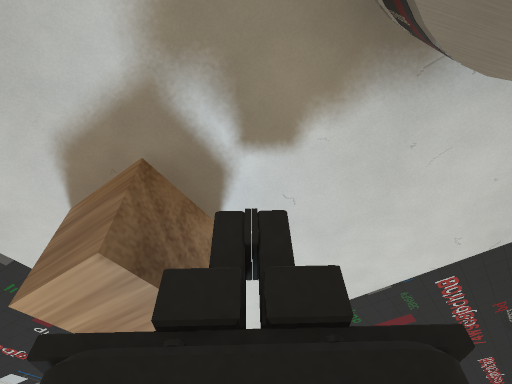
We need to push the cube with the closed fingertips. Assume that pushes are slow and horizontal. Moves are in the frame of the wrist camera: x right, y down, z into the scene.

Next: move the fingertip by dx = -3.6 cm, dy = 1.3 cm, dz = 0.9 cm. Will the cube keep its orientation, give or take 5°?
Yes.

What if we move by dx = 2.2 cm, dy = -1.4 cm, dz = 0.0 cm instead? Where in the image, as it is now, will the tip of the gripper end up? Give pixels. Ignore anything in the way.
(312, 189)

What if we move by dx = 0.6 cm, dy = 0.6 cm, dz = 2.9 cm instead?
(265, 233)

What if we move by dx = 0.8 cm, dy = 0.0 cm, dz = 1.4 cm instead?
(272, 223)

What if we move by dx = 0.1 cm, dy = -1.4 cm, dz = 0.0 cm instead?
(252, 188)

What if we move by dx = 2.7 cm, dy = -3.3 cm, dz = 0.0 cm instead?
(325, 137)
